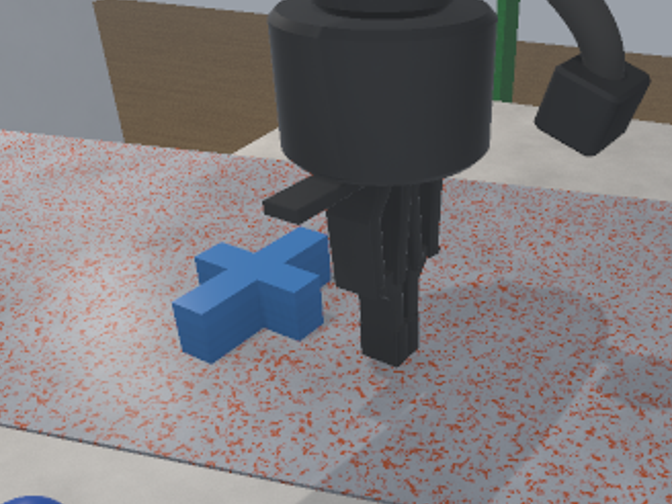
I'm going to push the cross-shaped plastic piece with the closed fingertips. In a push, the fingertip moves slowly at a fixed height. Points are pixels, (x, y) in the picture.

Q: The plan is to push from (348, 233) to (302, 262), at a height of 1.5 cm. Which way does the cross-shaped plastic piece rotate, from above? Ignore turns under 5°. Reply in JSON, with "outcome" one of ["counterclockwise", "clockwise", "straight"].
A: {"outcome": "straight"}
